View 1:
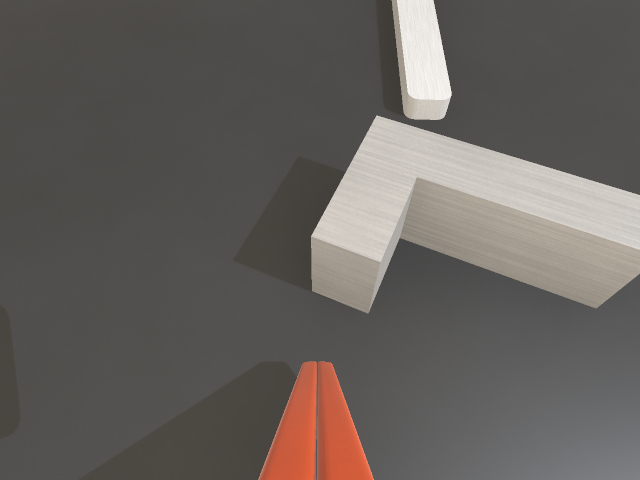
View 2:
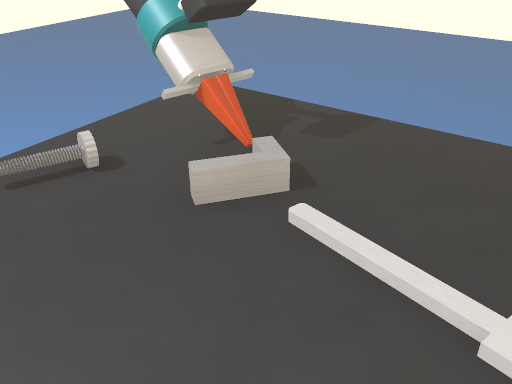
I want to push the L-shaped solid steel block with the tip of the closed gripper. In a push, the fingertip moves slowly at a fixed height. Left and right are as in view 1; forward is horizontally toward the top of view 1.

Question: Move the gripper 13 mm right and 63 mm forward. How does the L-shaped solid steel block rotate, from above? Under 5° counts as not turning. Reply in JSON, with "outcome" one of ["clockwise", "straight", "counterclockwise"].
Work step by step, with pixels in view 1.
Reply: The push goes from (317, 370) to (355, 197).
In view 1, it goes mostly up.
The center of mass is at (453, 218). Projected to the push's height, it's at (451, 224).
The push's line passes left of the center of mass.
Pushing up, left of the center of mass, turns it clockwise.
Answer: {"outcome": "clockwise"}

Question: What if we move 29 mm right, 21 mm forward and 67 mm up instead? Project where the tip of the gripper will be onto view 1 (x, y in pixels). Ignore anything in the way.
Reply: (473, 152)
